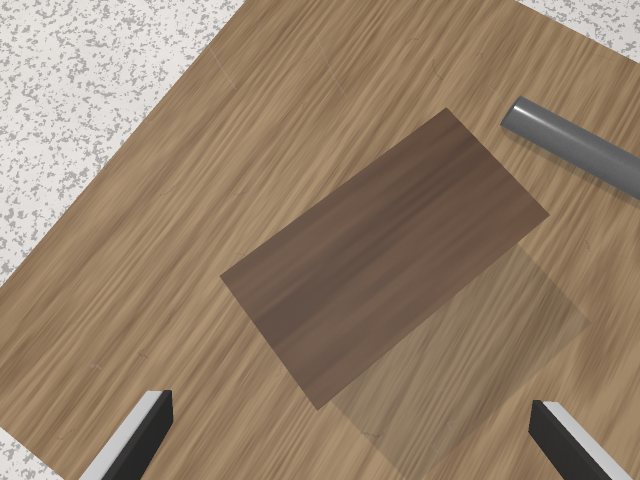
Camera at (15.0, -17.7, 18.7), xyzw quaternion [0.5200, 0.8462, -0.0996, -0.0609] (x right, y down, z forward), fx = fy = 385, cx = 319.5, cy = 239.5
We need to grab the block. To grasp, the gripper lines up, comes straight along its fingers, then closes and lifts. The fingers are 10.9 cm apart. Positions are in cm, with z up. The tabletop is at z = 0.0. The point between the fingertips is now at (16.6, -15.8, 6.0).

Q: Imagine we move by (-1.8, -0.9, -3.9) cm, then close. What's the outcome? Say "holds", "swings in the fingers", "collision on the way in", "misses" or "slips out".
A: slips out

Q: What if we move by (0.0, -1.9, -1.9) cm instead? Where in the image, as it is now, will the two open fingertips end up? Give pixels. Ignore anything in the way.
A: (149, 370) and (451, 378)

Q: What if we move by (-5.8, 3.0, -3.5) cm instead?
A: (339, 292) and (602, 299)

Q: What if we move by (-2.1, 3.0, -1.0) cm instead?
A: (292, 382) and (619, 391)

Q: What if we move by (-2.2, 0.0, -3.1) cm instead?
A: (232, 337) and (506, 344)

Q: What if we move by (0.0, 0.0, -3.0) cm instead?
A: (201, 390) and (487, 398)

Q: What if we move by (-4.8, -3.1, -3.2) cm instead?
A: (200, 246) and (458, 253)
